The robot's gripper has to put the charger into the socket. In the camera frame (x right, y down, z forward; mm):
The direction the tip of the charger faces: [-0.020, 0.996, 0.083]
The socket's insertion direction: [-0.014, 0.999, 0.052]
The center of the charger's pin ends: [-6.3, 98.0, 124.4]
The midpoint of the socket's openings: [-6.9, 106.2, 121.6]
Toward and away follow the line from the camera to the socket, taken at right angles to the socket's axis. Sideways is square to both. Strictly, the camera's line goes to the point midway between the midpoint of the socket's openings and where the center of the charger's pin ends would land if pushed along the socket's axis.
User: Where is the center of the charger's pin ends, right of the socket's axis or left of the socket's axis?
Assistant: Right
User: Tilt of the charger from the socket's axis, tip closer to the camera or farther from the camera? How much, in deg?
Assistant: Farther, 1.8°
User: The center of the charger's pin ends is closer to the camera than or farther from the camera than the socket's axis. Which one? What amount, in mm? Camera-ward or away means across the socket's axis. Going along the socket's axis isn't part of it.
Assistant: Farther, 3 mm
